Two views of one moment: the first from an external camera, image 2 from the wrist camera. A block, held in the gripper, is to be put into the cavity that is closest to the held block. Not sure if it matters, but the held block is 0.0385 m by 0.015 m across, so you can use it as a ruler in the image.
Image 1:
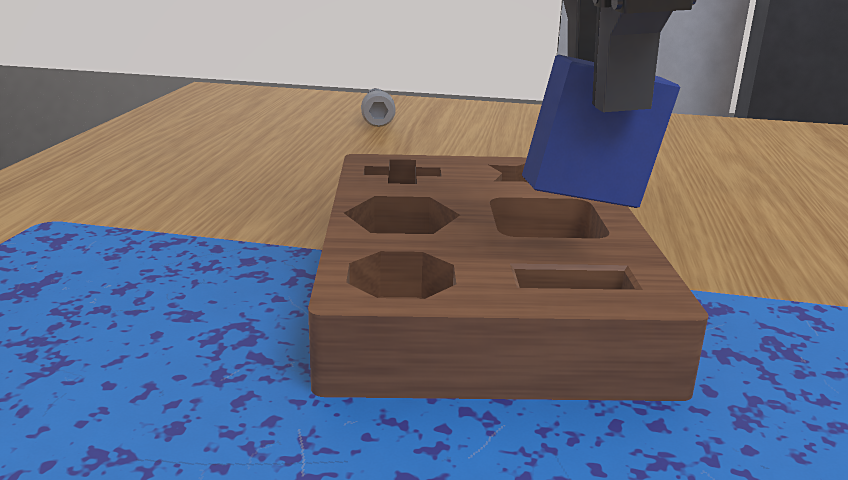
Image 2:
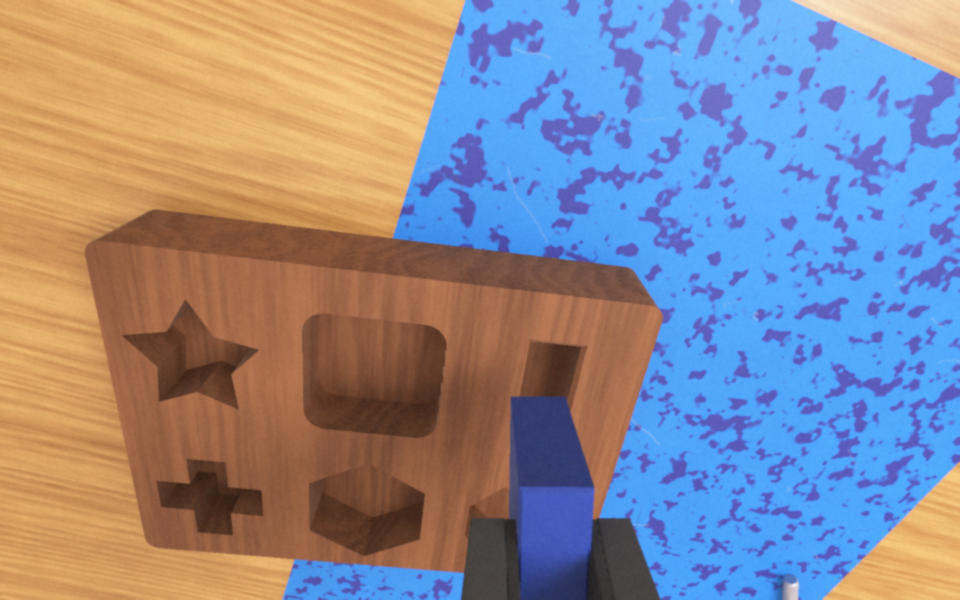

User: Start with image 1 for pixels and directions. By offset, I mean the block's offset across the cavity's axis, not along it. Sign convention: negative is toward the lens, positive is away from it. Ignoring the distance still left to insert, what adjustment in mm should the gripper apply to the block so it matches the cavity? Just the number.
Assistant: -5.6
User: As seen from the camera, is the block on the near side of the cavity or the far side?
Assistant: far
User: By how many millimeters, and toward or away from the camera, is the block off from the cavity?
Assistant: 5.6 mm away from the camera.
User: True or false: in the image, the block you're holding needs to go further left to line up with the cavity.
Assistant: False
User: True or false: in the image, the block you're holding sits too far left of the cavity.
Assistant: True
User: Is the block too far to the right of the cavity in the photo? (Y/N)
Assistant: N
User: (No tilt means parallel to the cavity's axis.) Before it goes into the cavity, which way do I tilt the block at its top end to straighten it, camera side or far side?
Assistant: Camera side
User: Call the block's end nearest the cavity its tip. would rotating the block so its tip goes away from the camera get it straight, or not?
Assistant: yes
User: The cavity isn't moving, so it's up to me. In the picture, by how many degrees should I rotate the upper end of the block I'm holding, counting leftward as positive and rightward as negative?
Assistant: 10°
